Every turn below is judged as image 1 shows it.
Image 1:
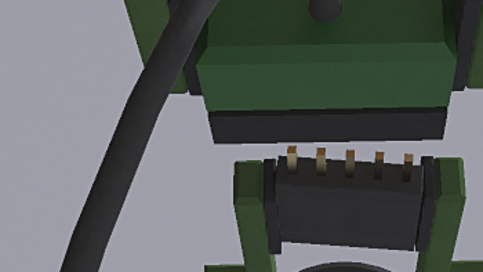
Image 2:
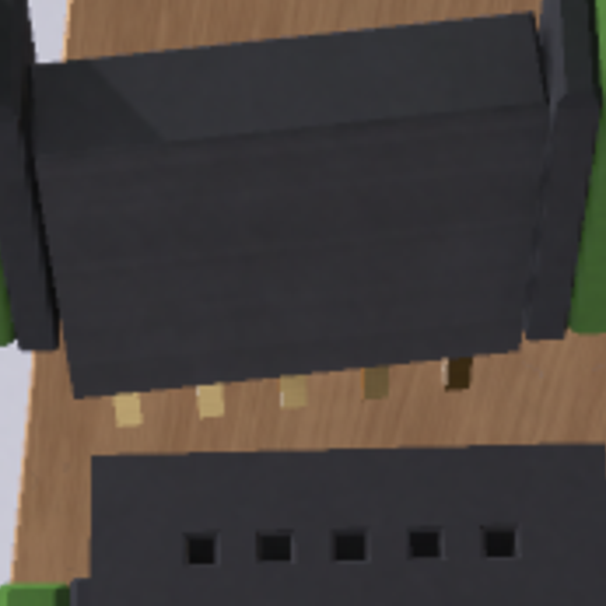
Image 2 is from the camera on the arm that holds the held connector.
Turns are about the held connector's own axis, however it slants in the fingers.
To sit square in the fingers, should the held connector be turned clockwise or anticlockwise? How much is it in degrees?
anticlockwise, 6°
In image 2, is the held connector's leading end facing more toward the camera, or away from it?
away
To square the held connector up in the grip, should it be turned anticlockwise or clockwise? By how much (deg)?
anticlockwise, 6°
